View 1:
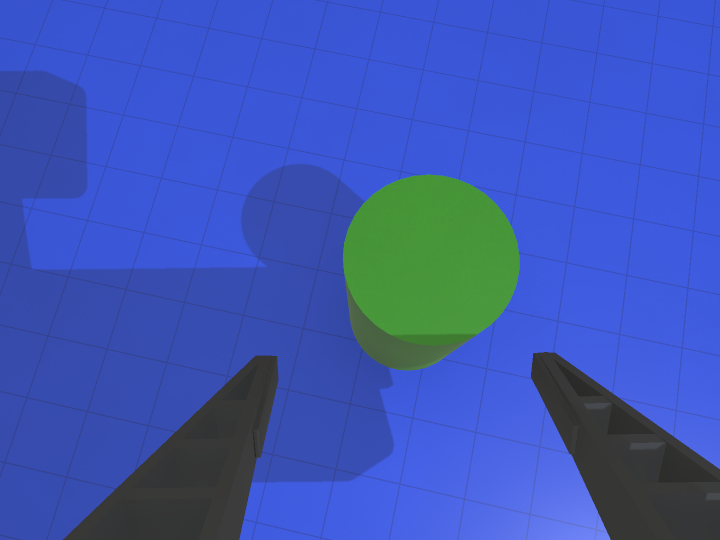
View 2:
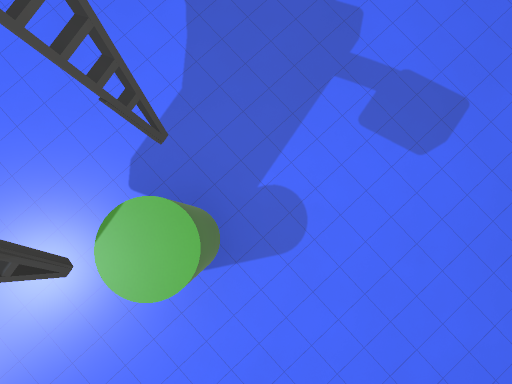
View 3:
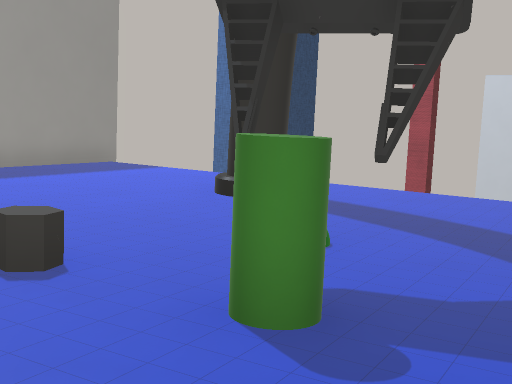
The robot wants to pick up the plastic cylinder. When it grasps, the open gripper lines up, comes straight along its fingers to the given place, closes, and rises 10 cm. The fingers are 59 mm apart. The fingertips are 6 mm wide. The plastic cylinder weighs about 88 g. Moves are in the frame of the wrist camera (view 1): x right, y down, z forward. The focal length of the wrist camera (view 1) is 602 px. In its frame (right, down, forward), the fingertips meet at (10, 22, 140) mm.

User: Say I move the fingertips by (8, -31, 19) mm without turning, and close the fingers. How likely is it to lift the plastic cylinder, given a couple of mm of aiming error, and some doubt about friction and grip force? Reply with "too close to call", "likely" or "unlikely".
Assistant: likely
